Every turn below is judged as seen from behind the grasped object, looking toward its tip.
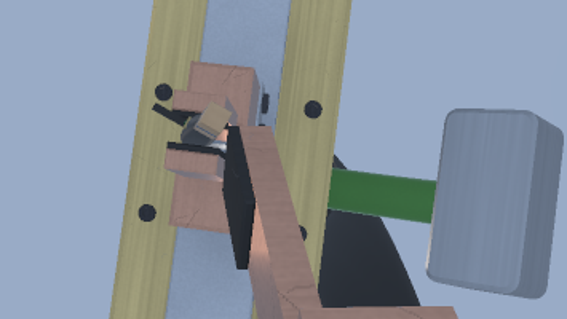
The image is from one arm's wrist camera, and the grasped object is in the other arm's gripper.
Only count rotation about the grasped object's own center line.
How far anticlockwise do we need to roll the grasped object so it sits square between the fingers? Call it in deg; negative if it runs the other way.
-22
